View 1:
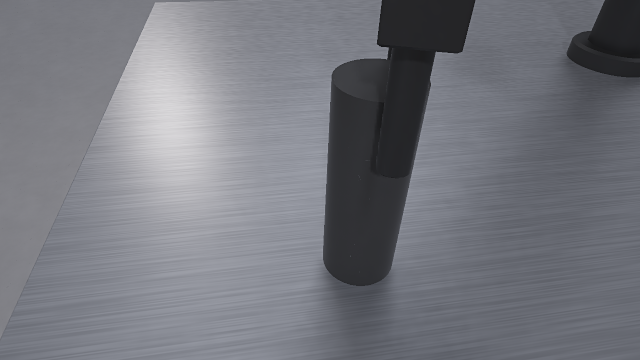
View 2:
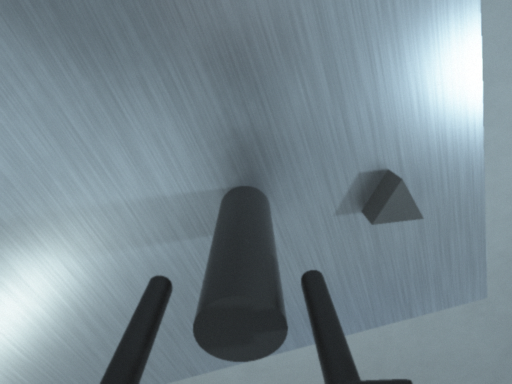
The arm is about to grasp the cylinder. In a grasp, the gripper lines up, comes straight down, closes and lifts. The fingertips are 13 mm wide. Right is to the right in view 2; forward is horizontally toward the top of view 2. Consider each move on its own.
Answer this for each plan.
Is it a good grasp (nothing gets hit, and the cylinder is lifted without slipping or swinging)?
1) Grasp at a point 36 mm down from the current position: Yes
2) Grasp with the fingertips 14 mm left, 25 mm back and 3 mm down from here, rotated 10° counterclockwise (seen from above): No
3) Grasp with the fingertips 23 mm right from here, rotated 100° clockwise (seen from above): No
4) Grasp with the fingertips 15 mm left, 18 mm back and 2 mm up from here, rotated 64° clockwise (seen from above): No
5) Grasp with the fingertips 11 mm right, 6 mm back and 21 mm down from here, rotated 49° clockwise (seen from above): Yes
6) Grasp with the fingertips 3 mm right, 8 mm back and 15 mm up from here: Yes
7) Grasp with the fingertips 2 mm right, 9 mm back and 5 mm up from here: Yes
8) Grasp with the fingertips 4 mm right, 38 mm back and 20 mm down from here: No
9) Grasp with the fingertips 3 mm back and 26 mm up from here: No
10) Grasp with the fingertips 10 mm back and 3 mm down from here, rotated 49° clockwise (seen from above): Yes
